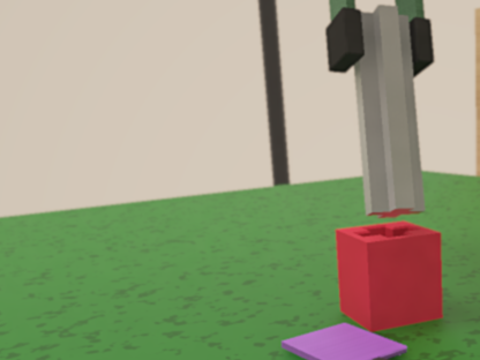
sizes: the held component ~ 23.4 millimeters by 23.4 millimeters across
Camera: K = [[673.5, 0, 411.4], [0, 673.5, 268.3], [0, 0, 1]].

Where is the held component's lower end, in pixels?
(395, 213)
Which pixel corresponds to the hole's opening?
(386, 230)
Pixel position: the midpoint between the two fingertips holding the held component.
(381, 67)
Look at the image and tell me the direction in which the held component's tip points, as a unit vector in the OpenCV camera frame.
[0.09, 0.99, -0.06]
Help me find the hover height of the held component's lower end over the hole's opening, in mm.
9 mm
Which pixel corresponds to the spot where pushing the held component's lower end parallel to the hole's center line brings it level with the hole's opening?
(396, 233)
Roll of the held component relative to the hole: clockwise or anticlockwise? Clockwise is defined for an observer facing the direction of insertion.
clockwise
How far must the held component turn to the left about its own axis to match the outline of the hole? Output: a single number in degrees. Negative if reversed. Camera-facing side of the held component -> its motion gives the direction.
-6
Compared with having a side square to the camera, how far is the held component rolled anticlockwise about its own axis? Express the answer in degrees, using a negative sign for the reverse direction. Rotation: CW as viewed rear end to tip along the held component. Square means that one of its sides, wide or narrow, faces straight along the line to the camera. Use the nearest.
20
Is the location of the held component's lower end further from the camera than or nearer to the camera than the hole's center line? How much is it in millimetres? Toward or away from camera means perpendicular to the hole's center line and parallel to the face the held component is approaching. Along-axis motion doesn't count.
Unclear from this view: probably between 12 mm nearer and 1 mm nearer. I'd look again from closer, or from another side.
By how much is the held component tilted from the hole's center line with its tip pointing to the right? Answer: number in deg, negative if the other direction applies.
3
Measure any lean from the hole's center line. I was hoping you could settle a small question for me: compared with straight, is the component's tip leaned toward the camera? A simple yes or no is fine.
Yes
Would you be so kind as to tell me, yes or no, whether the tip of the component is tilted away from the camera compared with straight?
No
